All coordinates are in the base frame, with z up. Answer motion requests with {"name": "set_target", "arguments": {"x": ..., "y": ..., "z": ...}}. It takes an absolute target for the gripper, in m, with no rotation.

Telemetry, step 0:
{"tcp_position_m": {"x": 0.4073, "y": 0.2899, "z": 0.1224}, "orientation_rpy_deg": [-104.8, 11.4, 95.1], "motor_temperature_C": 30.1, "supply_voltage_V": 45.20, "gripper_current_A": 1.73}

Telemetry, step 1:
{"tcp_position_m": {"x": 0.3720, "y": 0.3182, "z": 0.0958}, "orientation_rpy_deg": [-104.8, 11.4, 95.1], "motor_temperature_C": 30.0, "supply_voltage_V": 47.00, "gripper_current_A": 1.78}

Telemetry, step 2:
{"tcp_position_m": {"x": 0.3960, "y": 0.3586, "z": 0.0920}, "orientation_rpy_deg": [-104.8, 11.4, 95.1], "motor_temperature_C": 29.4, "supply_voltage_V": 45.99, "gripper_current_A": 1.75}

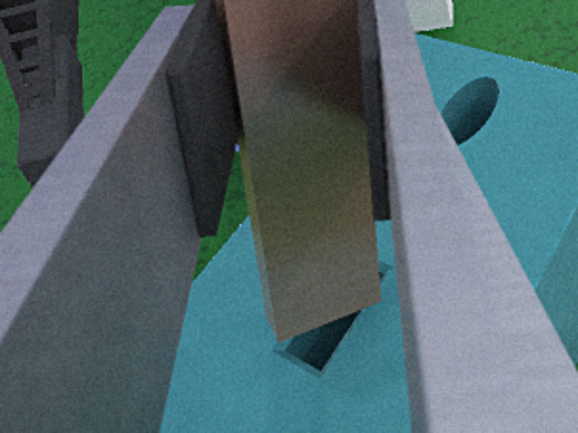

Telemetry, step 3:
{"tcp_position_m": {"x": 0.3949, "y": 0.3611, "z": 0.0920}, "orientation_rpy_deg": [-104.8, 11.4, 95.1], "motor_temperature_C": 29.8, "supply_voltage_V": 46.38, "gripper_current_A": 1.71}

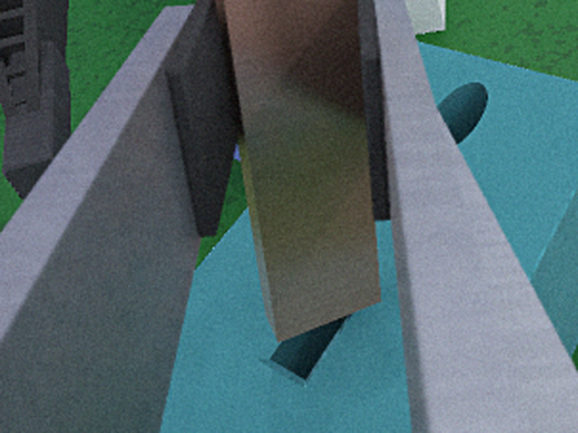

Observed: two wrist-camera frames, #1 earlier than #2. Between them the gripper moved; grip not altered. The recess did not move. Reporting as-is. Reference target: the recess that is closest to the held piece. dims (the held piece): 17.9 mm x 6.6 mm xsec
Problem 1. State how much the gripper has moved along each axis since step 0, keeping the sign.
{"x": -0.0124, "y": 0.0712, "z": -0.0304}

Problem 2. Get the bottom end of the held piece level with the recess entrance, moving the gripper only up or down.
{"name": "set_target", "arguments": {"x": 0.3949, "y": 0.3611, "z": 0.0877}}
